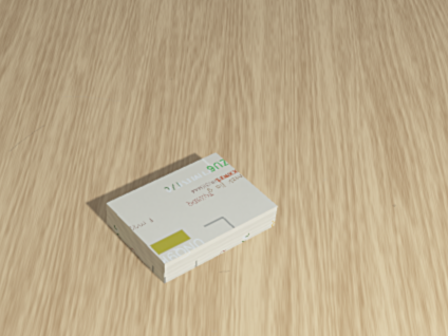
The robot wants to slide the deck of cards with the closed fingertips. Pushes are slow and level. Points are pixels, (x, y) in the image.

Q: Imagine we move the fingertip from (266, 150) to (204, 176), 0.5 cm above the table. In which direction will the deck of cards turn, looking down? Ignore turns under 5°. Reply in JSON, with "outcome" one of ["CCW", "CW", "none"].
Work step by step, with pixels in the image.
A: In the image, it goes mostly left.
The center of mass is at (191, 214). Projected to the push's height, it's at (190, 218).
The push's line passes above the center of mass.
Pushing left, above the center of mass, turns it counterclockwise.
Answer: {"outcome": "CCW"}
